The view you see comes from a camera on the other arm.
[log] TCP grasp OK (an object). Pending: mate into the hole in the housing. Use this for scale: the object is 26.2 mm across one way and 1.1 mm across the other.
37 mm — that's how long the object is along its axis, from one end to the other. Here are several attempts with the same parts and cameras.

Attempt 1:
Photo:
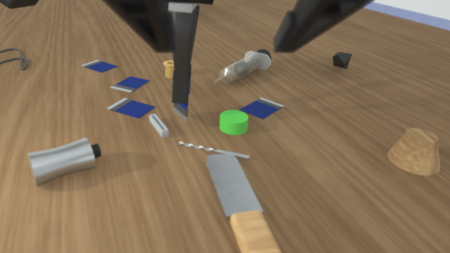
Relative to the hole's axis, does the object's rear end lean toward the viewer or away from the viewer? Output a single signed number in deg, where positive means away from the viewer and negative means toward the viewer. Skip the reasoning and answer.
6

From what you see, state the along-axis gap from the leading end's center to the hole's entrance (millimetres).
1

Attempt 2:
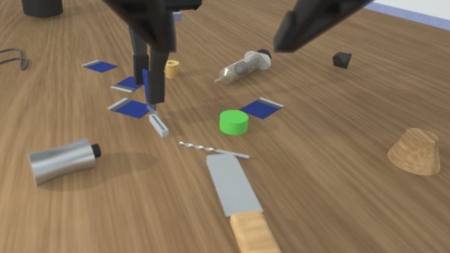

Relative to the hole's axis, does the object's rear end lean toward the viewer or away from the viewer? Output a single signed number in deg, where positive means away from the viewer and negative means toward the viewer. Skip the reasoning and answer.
12

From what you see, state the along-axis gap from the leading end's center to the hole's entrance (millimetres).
3

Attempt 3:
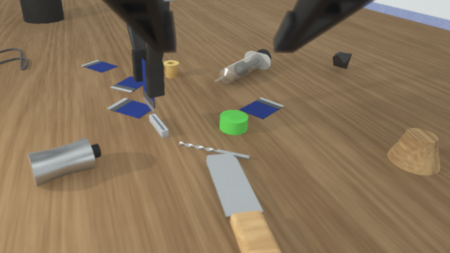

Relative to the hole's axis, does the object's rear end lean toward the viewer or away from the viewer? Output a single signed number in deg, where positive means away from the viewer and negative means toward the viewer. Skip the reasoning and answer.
0

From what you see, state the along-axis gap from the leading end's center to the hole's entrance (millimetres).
15

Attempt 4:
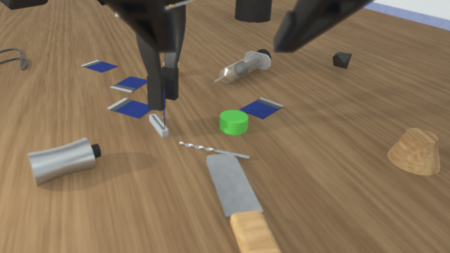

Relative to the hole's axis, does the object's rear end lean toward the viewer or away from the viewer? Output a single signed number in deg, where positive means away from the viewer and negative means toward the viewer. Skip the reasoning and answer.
2

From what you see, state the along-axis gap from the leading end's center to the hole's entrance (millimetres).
3

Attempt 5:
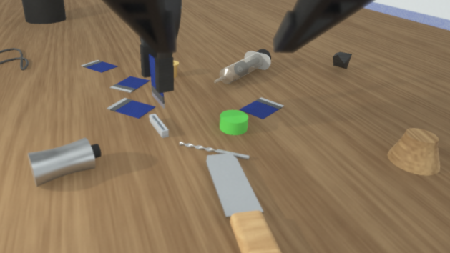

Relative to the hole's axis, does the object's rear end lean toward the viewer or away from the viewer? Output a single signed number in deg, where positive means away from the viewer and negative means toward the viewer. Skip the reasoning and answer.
-1

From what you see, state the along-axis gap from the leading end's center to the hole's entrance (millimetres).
19

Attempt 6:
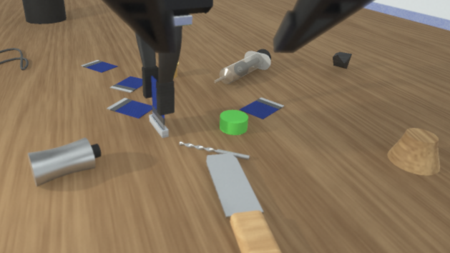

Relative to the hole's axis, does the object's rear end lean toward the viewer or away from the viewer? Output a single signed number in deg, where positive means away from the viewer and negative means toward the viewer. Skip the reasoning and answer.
0

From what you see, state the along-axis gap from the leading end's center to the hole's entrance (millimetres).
0

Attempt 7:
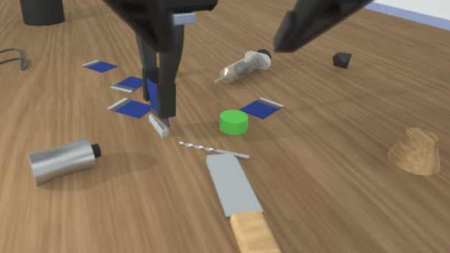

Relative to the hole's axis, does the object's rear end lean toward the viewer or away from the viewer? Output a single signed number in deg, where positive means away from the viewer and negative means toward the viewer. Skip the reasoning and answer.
-8

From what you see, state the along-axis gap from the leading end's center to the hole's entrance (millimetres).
5

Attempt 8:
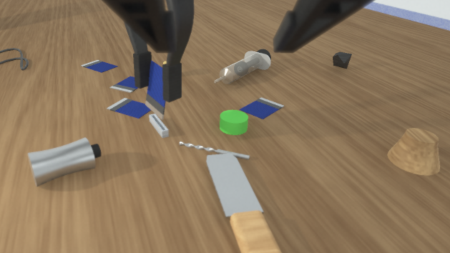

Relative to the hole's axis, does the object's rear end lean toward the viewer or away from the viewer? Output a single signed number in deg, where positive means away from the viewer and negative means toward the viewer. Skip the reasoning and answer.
2

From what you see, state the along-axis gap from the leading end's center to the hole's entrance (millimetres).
20
